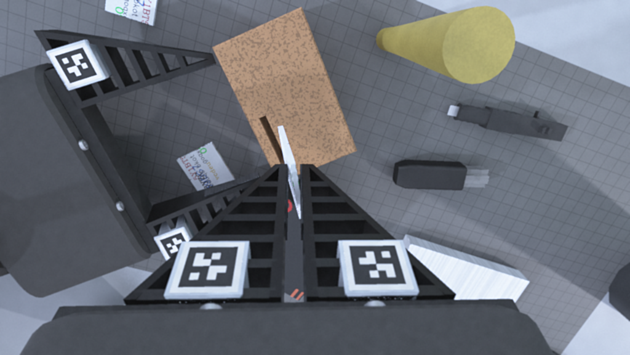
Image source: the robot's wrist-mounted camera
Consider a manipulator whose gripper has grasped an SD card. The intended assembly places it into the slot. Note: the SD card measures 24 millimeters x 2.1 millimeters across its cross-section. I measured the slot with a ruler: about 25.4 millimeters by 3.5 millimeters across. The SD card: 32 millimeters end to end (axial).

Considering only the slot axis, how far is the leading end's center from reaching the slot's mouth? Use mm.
23 mm
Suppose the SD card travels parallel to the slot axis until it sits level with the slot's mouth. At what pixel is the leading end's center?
(286, 137)
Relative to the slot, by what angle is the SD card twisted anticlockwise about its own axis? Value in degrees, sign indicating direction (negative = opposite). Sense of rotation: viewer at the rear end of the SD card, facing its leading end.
-14.0
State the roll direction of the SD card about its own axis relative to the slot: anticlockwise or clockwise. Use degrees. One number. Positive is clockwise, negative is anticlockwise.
14.0
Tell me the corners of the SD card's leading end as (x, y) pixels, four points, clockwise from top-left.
(277, 126), (282, 125), (291, 174), (287, 175)
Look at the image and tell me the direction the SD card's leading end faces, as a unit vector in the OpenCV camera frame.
[-0.21, -0.52, 0.83]
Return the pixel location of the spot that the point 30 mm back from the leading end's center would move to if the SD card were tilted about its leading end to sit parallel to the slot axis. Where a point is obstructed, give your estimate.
(282, 176)
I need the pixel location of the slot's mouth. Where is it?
(273, 140)
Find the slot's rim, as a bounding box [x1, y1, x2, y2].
[258, 115, 287, 164]
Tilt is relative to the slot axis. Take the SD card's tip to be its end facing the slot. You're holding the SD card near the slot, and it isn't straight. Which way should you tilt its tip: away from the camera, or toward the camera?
away
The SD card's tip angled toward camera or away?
toward
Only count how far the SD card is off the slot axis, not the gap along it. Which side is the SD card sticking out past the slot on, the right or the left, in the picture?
right
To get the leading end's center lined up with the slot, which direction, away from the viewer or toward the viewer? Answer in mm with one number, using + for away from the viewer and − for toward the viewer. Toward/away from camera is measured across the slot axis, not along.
3
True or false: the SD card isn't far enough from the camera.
True
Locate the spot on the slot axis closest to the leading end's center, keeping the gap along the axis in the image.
(270, 155)
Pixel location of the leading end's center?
(284, 151)
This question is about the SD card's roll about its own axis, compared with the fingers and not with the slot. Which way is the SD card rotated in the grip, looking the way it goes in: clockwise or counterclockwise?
counterclockwise
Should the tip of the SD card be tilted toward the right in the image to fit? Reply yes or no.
yes
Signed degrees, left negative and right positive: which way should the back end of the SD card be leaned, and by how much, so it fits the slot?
-10.7°
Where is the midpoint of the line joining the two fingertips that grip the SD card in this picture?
(294, 171)
